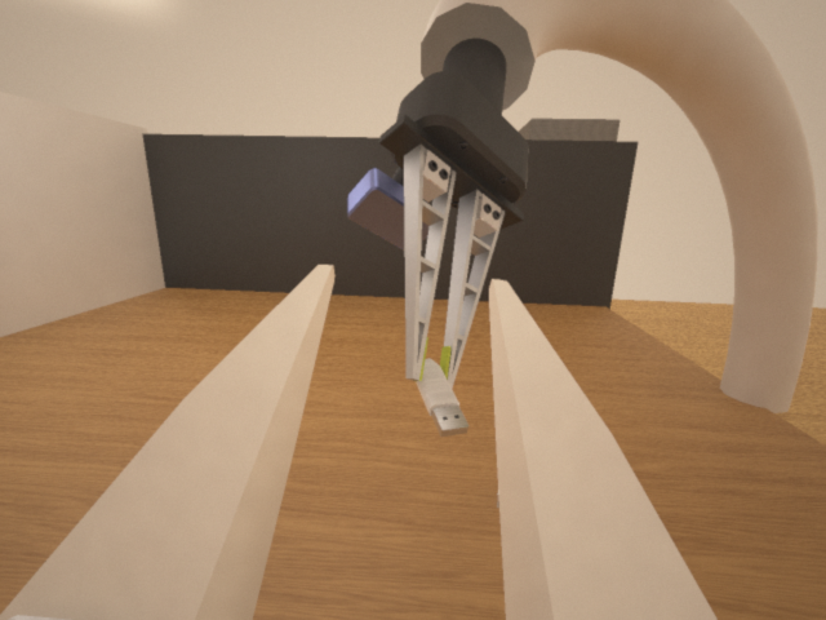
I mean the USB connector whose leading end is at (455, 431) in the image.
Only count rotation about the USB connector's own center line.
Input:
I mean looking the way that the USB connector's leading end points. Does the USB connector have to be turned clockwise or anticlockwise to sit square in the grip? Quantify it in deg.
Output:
anticlockwise, 31 deg

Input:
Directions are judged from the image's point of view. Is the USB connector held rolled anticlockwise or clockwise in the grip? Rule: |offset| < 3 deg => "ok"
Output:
anticlockwise

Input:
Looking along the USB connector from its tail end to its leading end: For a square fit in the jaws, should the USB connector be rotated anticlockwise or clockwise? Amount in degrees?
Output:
anticlockwise, 31 deg

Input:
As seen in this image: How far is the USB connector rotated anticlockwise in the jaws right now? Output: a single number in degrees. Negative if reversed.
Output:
31
